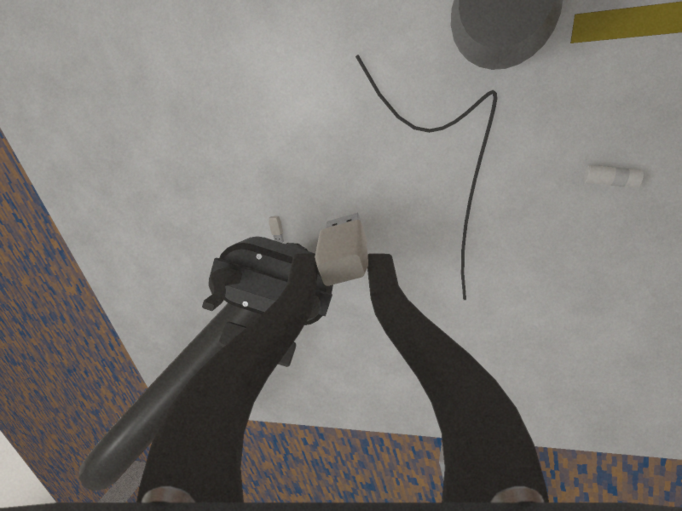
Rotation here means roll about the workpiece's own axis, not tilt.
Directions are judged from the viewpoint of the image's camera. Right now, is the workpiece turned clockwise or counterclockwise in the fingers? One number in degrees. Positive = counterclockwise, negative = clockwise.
+17

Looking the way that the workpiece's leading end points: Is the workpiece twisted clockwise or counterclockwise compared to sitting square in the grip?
counterclockwise
